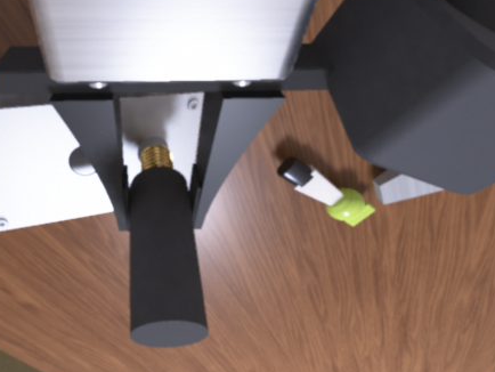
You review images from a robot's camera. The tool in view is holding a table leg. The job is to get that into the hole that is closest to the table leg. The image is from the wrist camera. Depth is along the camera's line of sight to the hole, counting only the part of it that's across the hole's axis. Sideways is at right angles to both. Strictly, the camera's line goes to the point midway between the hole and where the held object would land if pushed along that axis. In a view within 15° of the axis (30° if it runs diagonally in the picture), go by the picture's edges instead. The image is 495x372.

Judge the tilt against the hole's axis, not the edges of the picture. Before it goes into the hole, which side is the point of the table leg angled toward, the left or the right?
It's angled toward the right.

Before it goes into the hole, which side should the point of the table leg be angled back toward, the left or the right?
It should be angled back toward the left.
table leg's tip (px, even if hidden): (156, 157)
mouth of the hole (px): (153, 152)
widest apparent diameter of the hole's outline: 34 px
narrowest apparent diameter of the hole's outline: 28 px
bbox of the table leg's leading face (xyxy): [141, 144, 171, 168]
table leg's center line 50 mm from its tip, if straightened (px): (200, 221)
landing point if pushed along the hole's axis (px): (153, 152)
